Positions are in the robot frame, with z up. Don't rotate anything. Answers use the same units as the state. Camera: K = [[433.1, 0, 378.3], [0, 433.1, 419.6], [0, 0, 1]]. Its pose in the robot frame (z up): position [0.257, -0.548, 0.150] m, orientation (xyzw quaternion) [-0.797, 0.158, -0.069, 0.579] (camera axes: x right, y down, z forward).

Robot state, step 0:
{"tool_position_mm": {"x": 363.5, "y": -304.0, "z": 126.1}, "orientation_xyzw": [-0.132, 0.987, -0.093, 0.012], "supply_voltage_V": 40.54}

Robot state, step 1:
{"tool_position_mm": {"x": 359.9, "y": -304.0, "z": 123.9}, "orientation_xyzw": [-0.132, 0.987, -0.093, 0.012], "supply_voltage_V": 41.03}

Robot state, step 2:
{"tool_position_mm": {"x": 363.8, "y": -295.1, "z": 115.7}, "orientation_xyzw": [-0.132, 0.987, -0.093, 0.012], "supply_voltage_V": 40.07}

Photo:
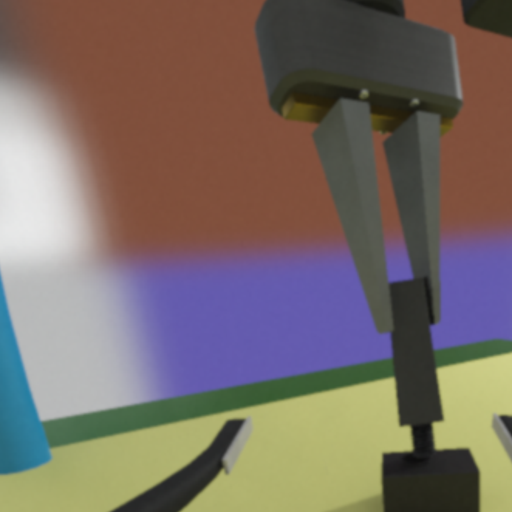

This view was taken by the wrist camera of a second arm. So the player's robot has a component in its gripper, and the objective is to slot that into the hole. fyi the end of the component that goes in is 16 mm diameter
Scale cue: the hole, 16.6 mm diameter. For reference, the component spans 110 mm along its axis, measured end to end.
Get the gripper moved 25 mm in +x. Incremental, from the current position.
{"x": 25.0, "y": 0.0, "z": 0.0}

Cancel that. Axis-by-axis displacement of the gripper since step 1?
{"x": 3.9, "y": 8.9, "z": -8.2}

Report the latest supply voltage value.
40.07 V
